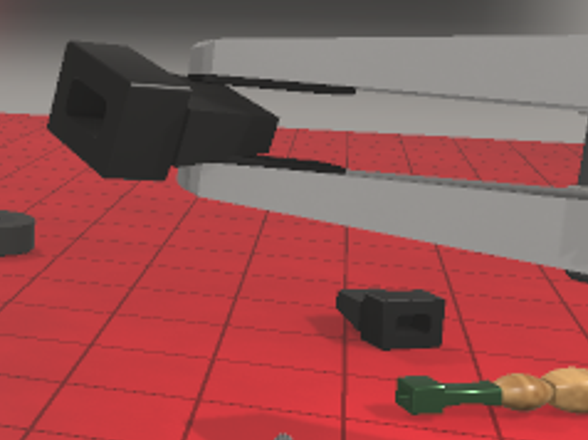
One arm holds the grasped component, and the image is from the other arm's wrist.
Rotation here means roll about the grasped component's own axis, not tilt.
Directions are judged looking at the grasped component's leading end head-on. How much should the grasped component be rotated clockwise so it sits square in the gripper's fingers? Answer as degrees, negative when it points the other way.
-17

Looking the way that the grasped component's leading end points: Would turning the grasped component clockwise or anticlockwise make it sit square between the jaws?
clockwise
